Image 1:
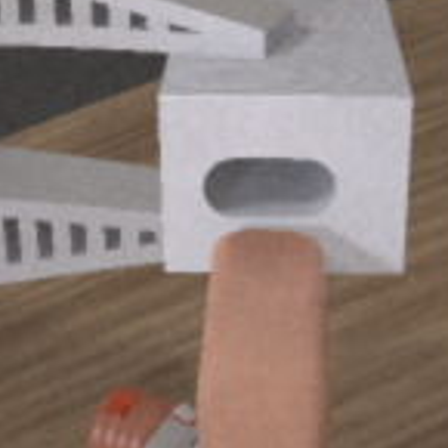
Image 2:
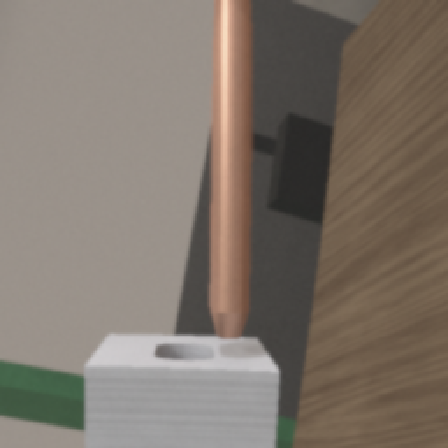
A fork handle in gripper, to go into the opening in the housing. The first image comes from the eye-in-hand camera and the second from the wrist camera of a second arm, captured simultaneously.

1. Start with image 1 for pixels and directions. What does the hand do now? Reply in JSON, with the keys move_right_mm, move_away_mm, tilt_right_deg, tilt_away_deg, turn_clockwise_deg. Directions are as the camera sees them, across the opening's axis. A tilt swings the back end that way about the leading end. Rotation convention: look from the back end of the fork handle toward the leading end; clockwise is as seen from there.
{"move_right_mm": 0.1, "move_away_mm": -6.4, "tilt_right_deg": 0, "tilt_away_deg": 1, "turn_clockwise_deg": -1}
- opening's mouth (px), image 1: (269, 188)
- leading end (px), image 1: (267, 240)
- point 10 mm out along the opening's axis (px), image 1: (268, 219)
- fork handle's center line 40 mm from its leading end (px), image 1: (264, 392)
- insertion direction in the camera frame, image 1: [0.03, -0.63, 0.78]
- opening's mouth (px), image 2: (184, 351)
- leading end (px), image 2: (228, 335)
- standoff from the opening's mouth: 3 mm
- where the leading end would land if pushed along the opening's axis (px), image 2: (227, 352)
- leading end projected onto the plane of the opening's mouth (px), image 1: (268, 232)

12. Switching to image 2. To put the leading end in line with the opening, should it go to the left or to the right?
left
